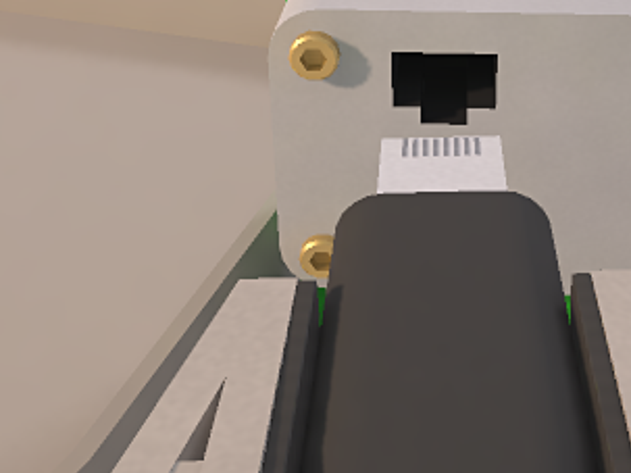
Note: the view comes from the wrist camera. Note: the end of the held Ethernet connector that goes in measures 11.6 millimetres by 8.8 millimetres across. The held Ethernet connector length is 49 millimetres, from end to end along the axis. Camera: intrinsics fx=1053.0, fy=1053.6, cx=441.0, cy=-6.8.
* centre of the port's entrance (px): (444, 80)
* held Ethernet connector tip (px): (441, 165)
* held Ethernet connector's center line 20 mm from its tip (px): (444, 289)
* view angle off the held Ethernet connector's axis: 30 degrees
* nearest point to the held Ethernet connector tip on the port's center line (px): (439, 165)
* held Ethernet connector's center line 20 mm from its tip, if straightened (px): (434, 297)
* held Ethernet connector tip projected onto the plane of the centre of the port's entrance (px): (445, 80)
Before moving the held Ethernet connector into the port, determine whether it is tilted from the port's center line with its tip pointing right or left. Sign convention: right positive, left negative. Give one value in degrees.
-2
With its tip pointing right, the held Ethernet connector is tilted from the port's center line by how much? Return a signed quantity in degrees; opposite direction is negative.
-2
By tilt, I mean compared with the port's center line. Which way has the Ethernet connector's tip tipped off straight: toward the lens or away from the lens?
Away from the lens, by 2°.
